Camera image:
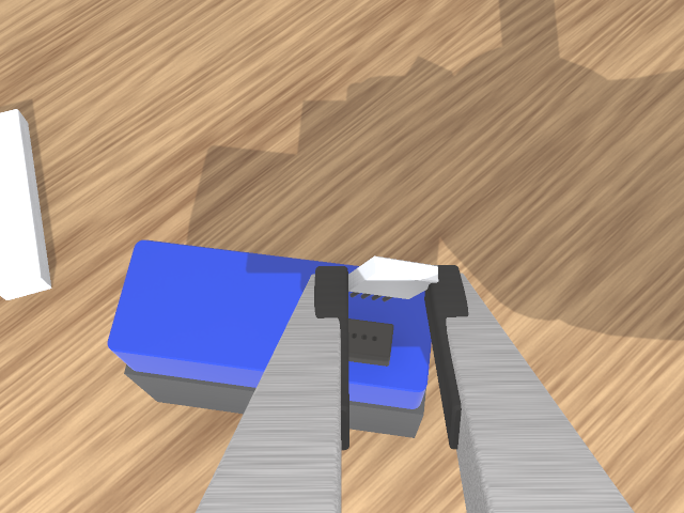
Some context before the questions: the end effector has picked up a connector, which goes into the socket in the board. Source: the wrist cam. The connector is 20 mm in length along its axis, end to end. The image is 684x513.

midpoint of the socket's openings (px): (354, 335)
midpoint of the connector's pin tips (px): (362, 296)
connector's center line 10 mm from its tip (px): (384, 283)
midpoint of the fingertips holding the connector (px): (386, 283)
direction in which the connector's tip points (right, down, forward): [-0.41, 0.31, 0.86]
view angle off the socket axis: 17°
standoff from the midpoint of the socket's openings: 25.6 mm
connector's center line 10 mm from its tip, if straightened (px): (363, 279)
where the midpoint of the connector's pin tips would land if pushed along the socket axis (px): (362, 333)
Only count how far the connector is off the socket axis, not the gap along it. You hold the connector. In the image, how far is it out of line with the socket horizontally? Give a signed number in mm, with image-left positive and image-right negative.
-2.1 mm
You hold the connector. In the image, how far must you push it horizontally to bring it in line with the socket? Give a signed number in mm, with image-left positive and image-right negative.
+2.1 mm
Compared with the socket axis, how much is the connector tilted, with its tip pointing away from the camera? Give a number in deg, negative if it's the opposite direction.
4
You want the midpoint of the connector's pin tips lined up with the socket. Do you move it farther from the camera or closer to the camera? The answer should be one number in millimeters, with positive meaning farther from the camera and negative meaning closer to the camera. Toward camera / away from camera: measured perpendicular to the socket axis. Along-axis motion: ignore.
-0.6
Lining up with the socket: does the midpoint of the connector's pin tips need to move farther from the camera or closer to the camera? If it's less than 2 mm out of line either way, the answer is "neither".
neither
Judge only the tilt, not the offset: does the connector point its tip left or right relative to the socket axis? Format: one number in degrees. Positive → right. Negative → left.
-25
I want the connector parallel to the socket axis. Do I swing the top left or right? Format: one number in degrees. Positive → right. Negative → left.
-25
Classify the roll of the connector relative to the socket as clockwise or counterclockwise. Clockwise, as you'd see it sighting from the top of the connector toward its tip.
counterclockwise
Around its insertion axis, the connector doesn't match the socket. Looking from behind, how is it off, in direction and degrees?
Counter-clockwise by 9°
